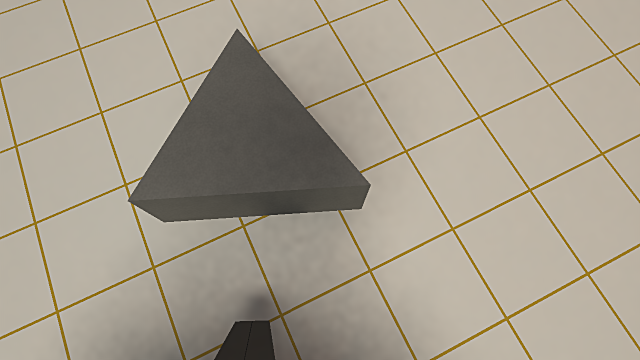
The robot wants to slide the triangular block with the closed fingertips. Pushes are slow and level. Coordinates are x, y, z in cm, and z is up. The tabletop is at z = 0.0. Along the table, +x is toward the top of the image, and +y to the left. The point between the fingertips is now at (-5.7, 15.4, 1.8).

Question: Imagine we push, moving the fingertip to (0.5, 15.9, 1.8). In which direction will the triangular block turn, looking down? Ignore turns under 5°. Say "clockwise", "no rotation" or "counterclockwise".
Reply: no rotation

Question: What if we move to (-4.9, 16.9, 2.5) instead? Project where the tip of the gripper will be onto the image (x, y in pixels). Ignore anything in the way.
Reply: (202, 304)

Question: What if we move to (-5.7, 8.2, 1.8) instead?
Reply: (492, 334)
